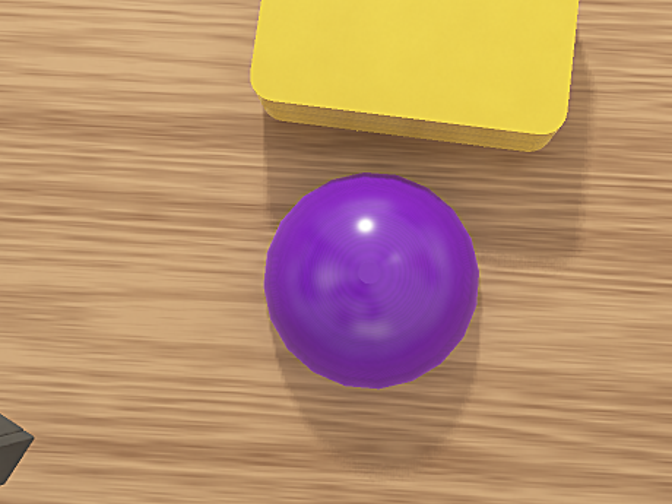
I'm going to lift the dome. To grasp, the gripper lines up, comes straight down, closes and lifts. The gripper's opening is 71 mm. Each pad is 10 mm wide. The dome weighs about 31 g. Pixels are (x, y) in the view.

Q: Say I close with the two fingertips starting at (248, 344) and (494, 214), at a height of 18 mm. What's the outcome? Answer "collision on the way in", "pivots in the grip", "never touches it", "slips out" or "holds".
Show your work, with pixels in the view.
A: Way in: clear.
The fingers overlap it by 12 mm from their tips.
They meet a corner or a slope.
That's too steep for friction to hold.
Answer: slips out
